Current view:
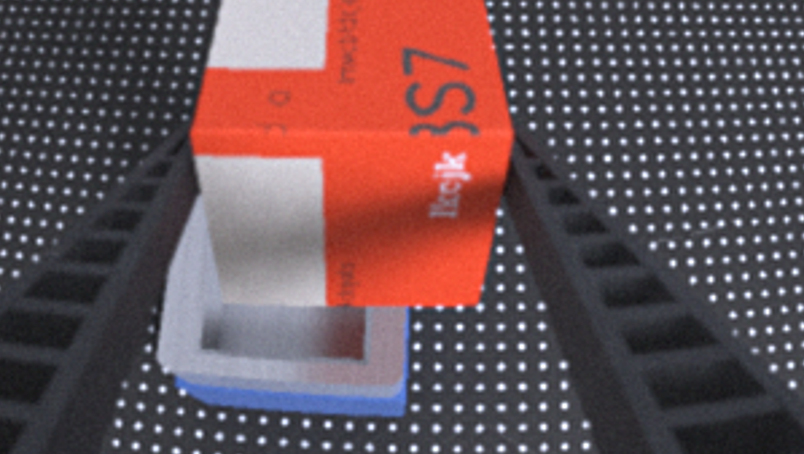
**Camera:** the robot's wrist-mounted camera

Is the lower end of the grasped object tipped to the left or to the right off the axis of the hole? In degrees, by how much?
9° left
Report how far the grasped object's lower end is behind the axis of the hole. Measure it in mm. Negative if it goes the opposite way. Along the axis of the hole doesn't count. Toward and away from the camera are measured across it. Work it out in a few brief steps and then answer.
Lower end at [351, 212], hole at [286, 276]
Gap along the axis ≈ 80.2 mm
Pushed straight in, it lands at [363, 300]
Its miss has a component of 45.2 px toward the viewer
Scale that way ≈ 3.04 px/mm
Offset = 45.2 / 3.04 = 14.9 mm
=> -14.9
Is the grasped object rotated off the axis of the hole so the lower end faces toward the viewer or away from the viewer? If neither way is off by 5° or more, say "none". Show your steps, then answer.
Lower end at [351, 212]
30 mm back along its center line: [352, 112]
If it were straight, that would be at [343, 156]
The difference has a component of 44.6 px away from the viewer
At about 4.8 px/mm, that's 44.6 / 4.8 = 9.3 mm
Its tail end leans asin(9.3 / 30) = 18° that way, so its lower end points toward the viewer
=> Toward
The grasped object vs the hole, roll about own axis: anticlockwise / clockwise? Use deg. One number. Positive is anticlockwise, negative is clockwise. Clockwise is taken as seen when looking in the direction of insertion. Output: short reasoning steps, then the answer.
Across its lower end, its midline runs from [239, 210] to [463, 212]
Matched to the hole, that would run from [239, 206] to [463, 216]
So it's rolled about 3° anticlockwise
=> 3
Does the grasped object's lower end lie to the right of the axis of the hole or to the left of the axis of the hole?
Right
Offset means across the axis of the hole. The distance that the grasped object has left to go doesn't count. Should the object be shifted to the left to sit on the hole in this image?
Yes
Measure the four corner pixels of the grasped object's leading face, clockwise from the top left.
[250, 133], [453, 134], [474, 304], [226, 302]
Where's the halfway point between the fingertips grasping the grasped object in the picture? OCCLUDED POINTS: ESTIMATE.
[351, 127]
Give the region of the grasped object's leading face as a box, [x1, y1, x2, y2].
[226, 133, 474, 304]
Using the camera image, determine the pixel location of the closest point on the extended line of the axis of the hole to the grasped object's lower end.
[243, 179]
